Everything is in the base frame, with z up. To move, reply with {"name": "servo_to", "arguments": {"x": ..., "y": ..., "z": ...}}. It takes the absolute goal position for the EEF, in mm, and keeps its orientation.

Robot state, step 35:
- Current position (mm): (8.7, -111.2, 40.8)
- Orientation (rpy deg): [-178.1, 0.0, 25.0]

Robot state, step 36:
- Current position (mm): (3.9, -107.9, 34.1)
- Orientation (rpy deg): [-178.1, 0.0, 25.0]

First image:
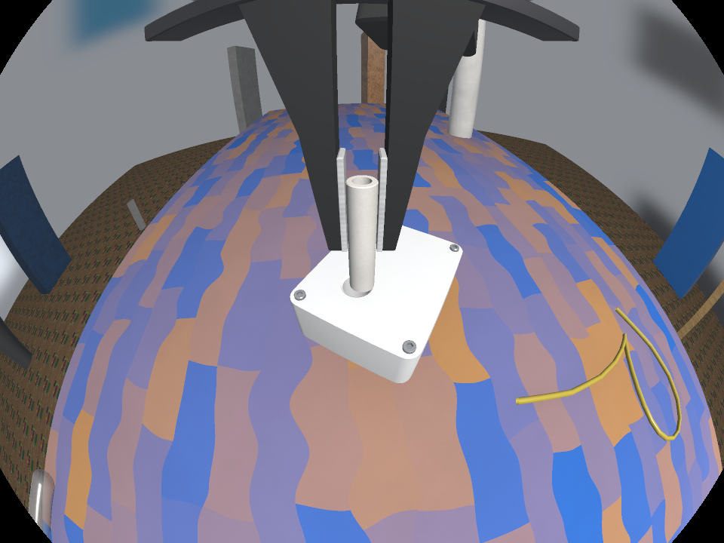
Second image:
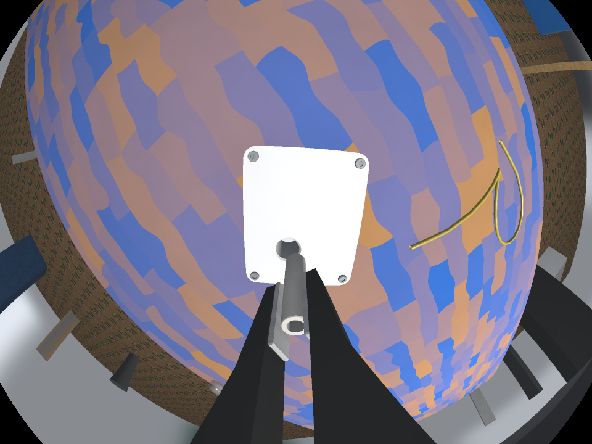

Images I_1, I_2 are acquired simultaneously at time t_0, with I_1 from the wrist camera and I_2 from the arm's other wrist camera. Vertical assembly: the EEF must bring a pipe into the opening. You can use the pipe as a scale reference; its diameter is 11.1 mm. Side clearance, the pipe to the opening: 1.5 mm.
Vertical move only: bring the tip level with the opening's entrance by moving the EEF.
{"name": "servo_to", "arguments": {"x": 3.9, "y": -107.9, "z": 26.7}}
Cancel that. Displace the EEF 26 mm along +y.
{"name": "servo_to", "arguments": {"x": 3.9, "y": -81.9, "z": 34.1}}
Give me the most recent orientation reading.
[-178.1, 0.0, 25.0]
